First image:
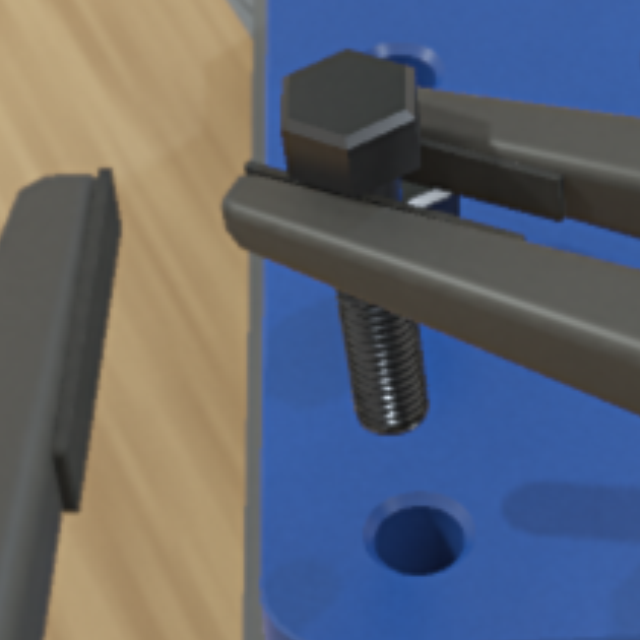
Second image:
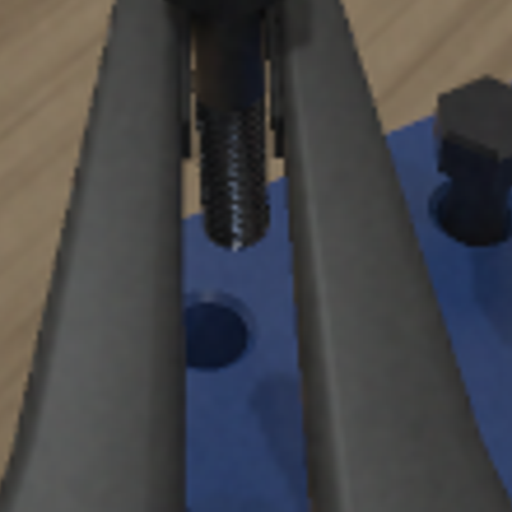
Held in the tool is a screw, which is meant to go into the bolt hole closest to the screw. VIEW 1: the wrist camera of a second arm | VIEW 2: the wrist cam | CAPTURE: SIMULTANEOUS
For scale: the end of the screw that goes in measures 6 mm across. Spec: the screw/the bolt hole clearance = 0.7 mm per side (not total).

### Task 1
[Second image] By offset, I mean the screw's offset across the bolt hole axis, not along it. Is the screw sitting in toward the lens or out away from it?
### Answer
out
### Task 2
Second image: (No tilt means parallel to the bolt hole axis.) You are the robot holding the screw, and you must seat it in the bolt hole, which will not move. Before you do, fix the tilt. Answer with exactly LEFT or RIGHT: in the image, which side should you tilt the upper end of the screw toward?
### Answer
RIGHT
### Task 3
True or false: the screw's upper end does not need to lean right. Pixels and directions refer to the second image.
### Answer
false
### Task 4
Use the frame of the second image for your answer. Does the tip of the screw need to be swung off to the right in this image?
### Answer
No.
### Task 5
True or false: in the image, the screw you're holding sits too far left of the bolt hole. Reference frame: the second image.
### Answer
False
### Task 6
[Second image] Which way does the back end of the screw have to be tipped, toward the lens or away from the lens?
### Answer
Toward the lens
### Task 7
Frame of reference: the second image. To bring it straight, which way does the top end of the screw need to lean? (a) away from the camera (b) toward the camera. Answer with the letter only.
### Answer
b
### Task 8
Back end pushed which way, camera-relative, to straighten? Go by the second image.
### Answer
Toward the camera.
